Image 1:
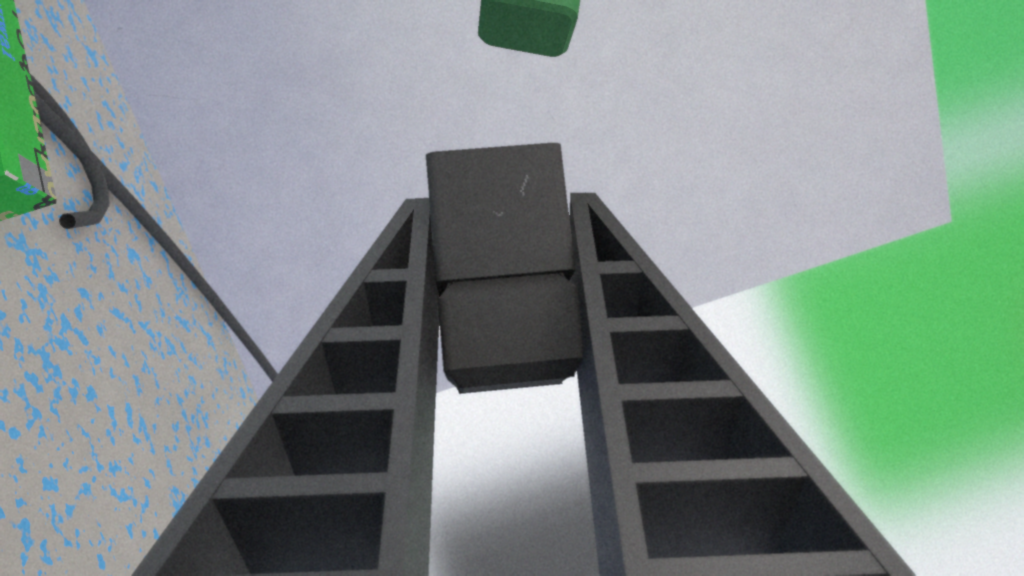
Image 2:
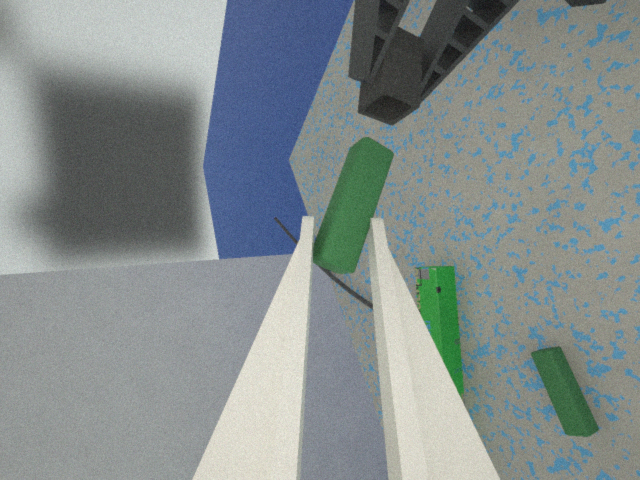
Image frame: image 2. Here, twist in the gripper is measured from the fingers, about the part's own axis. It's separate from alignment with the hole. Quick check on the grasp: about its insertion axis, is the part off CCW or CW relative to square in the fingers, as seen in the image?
CW
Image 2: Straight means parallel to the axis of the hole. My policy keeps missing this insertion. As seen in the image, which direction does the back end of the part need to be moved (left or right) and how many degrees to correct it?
Right, 13 degrees
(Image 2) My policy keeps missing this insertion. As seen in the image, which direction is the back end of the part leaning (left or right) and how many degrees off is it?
Left, 13 degrees
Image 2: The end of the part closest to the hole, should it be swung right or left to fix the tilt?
It should be swung left.
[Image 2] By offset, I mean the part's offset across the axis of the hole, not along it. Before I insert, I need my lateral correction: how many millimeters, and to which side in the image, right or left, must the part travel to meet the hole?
4 mm, right
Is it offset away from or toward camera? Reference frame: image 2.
Toward
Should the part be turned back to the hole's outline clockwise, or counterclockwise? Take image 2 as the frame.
clockwise
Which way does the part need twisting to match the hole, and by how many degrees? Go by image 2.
Clockwise, 3°
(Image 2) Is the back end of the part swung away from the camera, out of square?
No
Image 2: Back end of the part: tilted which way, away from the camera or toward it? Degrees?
Toward the camera, 6°
